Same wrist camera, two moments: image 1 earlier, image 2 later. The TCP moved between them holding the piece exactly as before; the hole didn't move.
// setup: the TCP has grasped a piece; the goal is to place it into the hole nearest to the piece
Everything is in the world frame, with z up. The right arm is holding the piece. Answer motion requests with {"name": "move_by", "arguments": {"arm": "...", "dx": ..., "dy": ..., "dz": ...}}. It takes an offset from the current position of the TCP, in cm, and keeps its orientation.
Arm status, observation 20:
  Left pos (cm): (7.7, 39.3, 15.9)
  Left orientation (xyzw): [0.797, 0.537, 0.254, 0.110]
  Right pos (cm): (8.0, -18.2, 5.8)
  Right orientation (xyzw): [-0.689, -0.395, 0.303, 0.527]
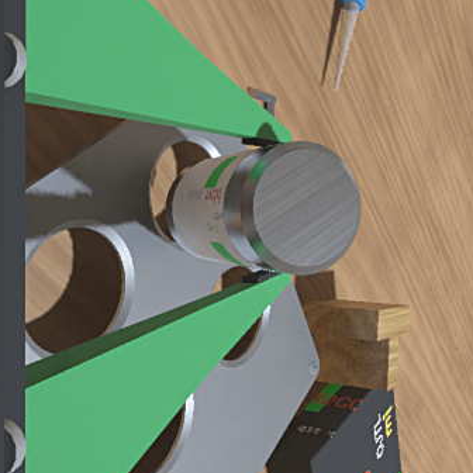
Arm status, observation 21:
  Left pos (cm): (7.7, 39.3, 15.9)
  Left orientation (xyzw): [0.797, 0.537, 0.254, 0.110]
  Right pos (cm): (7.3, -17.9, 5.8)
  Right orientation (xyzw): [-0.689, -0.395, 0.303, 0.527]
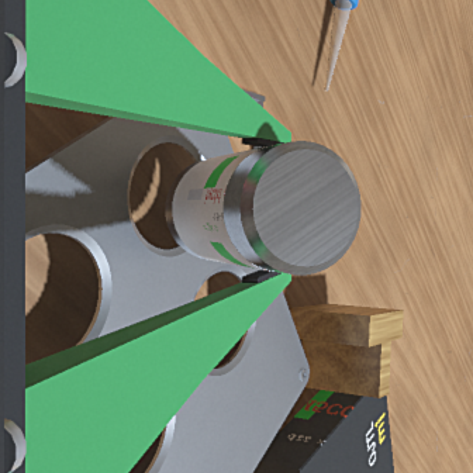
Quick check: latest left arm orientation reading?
[0.797, 0.537, 0.254, 0.110]
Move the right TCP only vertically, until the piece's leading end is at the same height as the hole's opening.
{"name": "move_by", "arguments": {"arm": "right", "dx": 0.0, "dy": 0.0, "dz": -1.0}}
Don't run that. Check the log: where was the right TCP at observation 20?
(8.0, -18.2, 5.8)
